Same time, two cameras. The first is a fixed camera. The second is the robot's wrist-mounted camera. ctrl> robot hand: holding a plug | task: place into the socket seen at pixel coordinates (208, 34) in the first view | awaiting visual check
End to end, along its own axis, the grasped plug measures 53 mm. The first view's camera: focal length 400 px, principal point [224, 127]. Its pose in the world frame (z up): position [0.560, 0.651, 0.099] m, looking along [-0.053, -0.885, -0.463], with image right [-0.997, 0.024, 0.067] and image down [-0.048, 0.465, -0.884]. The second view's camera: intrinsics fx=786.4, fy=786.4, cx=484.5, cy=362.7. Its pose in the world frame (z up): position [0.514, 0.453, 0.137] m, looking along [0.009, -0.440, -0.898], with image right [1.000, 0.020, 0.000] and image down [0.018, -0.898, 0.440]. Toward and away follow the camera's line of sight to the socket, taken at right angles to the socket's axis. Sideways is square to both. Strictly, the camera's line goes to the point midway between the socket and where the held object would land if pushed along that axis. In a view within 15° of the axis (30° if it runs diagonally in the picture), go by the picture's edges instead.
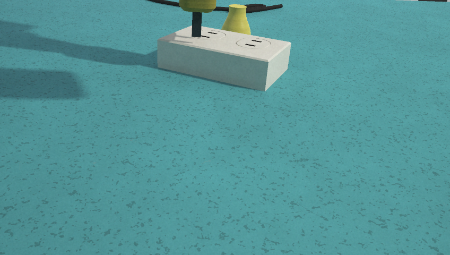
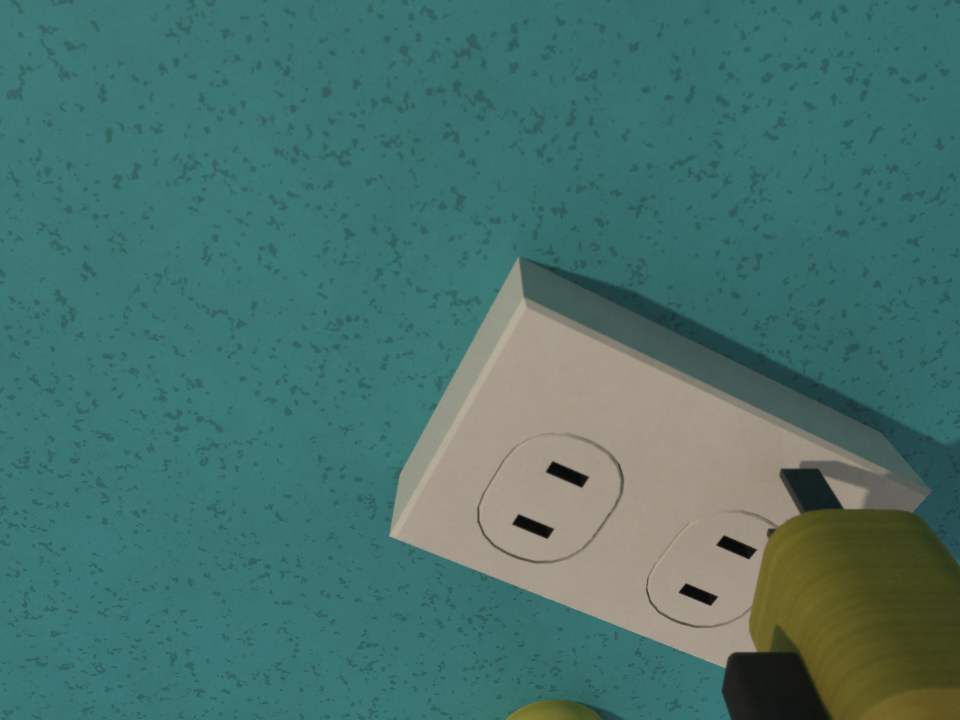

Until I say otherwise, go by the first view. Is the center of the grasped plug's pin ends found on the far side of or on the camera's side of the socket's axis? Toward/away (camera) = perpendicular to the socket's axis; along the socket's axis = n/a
Camera's side
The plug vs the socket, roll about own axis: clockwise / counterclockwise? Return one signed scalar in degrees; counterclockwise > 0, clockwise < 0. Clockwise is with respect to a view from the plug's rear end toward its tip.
27
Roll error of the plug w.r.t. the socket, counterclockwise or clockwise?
Counterclockwise
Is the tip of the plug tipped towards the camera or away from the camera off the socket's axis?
Towards
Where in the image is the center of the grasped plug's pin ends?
[196, 34]
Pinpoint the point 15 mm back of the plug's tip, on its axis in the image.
[197, 12]
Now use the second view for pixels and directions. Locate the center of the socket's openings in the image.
[717, 571]
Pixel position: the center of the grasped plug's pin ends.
[791, 501]
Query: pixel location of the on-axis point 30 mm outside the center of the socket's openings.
[769, 703]
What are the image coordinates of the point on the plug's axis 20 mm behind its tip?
[836, 584]
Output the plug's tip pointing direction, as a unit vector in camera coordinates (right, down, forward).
[0.00, -0.46, 0.89]
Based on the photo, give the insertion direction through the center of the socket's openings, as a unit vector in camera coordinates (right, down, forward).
[0.00, -0.44, 0.90]
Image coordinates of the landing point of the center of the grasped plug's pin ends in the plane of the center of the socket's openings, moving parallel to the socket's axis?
[782, 485]
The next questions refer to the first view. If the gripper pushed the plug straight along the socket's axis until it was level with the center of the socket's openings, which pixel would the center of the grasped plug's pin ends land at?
[196, 41]
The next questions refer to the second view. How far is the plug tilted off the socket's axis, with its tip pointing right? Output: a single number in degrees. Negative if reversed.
1
